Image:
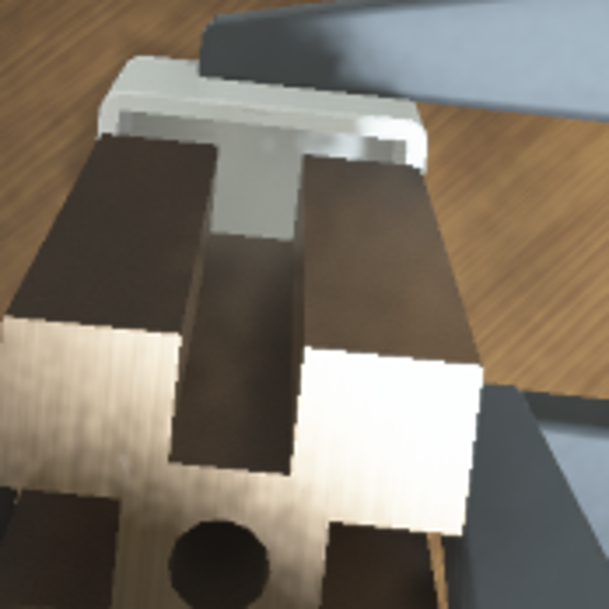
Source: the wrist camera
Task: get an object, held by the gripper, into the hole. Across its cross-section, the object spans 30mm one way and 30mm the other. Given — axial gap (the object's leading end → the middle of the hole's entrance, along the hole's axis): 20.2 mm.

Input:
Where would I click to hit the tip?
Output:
x=244, y=303
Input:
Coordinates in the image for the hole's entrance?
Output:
x=248, y=265
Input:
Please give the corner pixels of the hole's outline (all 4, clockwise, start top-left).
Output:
x=119, y=109, x=408, y=140, x=375, y=417, x=93, y=387
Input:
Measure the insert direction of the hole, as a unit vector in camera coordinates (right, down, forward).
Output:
[0.02, -0.15, 0.99]
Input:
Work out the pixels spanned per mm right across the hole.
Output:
9.4
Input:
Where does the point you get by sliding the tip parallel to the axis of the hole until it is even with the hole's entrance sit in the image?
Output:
x=250, y=247
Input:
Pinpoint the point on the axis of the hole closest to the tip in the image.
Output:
x=242, y=323
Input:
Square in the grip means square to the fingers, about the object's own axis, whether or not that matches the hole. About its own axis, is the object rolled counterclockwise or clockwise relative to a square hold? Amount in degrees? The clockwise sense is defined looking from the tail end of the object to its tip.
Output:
clockwise, 7°
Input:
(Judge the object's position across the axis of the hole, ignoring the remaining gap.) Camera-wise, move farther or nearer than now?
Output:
Farther
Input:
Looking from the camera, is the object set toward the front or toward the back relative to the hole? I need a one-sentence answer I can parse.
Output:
It is set toward the front.
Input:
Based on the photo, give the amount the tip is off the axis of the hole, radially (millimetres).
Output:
2.0 mm
